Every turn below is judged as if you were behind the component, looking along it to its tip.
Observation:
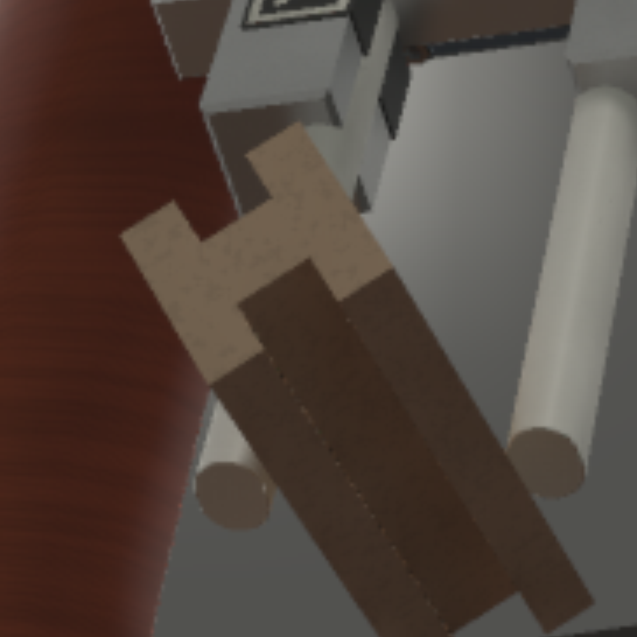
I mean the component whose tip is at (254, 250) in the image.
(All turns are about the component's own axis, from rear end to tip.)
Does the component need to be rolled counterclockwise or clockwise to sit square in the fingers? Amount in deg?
30° counterclockwise
